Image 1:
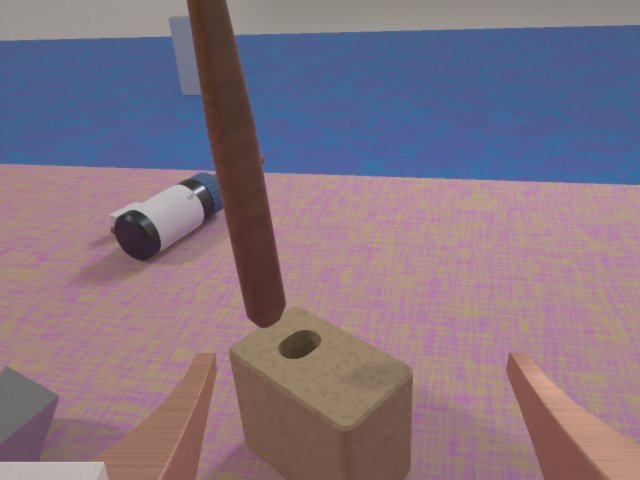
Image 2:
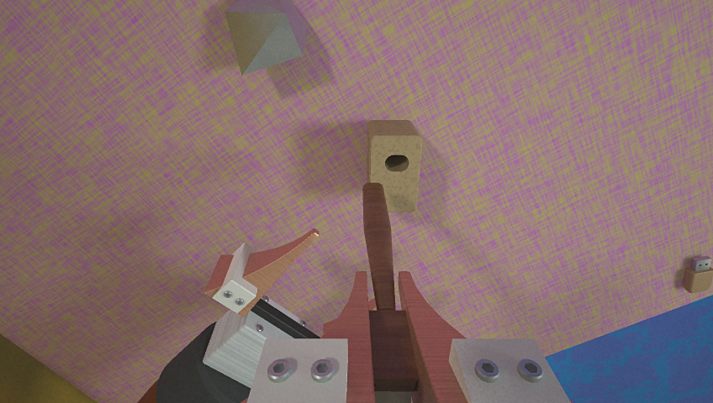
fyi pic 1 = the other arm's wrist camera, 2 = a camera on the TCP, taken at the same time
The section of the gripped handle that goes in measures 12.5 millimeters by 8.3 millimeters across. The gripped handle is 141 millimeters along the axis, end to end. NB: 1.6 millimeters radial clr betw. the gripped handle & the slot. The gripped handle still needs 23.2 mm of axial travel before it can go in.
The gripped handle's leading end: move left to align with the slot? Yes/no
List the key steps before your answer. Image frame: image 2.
Leading end at [372, 187], slot at [396, 163]
Gap along the axis ≈ 23.2 mm
Pushed straight in, it lands at [371, 173]
Its miss has a component of 27.0 px left
Scale that way ≈ 1.52 px/mm
Offset = 27.0 / 1.52 = 17.8 mm
Final answer: no

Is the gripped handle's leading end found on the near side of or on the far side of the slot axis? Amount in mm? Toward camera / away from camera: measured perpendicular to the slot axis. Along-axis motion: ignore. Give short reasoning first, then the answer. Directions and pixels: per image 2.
Image 2: leading end at [372, 187], slot at [396, 163]
Image 1: leading end at [268, 320], slot at [299, 344]
Let g be the gap along the axis, d the offset away from image 2's camera, and s the offset to the right in image 2
s ≈ -17.7 mm
In image 2 it looks 9.1 mm out along the axis: 0.35 g + 0.93 d + 0.1 s = 9.1
In image 1 it looks 7.6 mm out along the axis: 0.77 g - 0.38 d + 0.51 s = 7.6
Solving: g = 23.1 mm, d = 3.0 mm
Final answer: far side, 3.0 mm

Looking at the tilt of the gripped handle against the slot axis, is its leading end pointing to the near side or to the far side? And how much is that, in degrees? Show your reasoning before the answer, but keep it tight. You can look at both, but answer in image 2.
If it were straight, the gripped handle would be seen about 24° from end-on
It's seen about 19° from end-on
Its back end leans 24 - 19 = 5° to the near side, so its leading end points to the far side
Final answer: far side, 5°

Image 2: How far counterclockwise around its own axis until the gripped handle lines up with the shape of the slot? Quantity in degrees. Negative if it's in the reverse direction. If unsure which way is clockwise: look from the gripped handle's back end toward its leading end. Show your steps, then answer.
Across its leading end, its midline runs from [366, 186] to [379, 187]
Matched to the slot, that would run from [366, 186] to [379, 187]
So it's rolled about 0°
Final answer: 0

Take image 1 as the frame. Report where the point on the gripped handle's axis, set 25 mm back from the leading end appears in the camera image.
[254, 244]

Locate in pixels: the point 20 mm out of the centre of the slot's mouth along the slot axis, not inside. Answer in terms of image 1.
[294, 295]

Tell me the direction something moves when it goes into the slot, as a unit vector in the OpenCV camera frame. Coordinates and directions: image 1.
[0.06, 0.87, 0.50]

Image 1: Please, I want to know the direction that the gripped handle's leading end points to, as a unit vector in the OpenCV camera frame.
[0.12, 0.88, 0.45]

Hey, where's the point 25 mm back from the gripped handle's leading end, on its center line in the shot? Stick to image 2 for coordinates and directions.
[374, 202]

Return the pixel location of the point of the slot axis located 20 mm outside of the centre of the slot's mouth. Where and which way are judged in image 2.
[400, 174]

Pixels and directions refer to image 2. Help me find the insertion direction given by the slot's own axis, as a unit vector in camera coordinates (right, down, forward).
[0.00, -0.43, 0.90]

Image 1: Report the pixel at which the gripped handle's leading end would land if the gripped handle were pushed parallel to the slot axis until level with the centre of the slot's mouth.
[276, 380]
